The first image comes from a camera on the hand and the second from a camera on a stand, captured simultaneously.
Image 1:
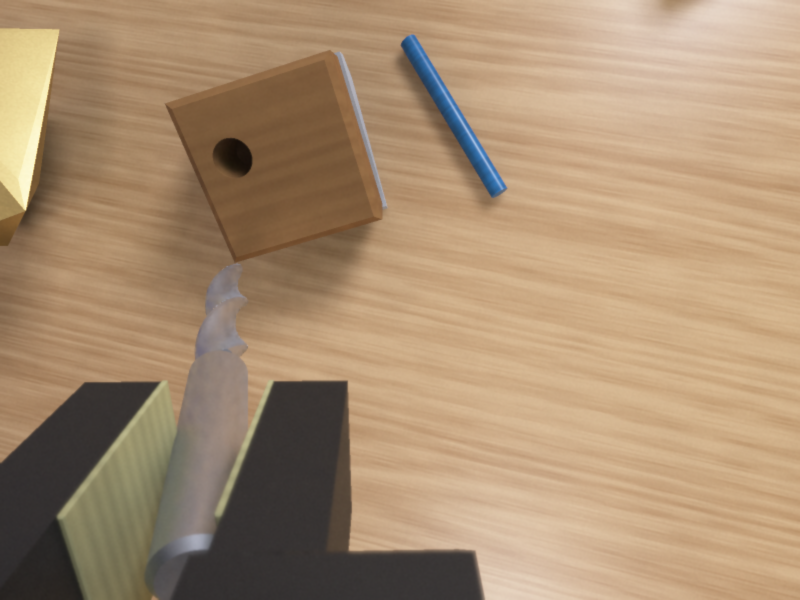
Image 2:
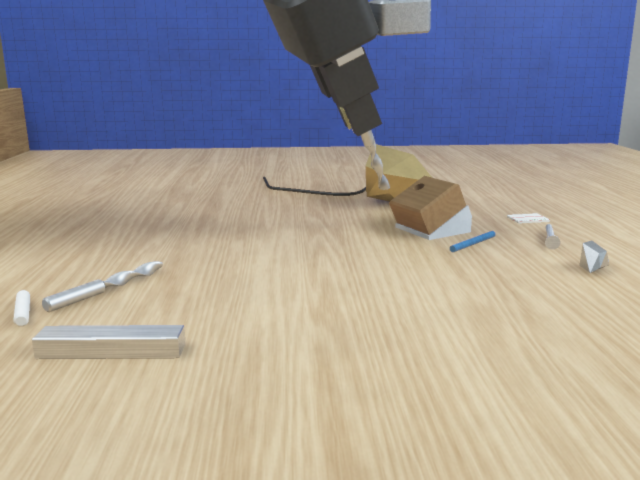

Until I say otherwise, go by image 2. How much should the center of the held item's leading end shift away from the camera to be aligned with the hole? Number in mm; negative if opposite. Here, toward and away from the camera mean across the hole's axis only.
6.4
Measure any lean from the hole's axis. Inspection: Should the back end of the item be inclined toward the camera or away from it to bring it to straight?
The back end should be inclined 13.5° away from the camera.
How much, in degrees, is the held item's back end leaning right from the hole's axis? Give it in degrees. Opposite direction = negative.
3.4
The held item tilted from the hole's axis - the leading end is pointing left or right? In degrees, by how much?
left, 3.4 degrees
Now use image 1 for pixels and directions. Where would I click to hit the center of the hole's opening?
(232, 158)
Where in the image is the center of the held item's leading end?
(229, 278)
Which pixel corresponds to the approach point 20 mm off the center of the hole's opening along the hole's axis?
(208, 168)
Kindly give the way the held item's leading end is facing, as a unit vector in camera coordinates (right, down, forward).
[-0.27, -0.36, 0.89]
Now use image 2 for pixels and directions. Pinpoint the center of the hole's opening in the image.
(418, 186)
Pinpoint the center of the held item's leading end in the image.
(384, 188)
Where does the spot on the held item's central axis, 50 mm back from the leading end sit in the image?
(370, 144)
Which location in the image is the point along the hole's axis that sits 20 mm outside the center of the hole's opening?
(411, 168)
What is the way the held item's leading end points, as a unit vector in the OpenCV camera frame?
[0.32, 0.67, 0.67]
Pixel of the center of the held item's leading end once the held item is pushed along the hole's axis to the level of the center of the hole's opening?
(390, 201)
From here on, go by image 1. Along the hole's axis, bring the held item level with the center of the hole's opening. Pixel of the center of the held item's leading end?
(244, 260)
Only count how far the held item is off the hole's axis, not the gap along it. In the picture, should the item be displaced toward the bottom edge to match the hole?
No
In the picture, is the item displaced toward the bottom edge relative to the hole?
Yes
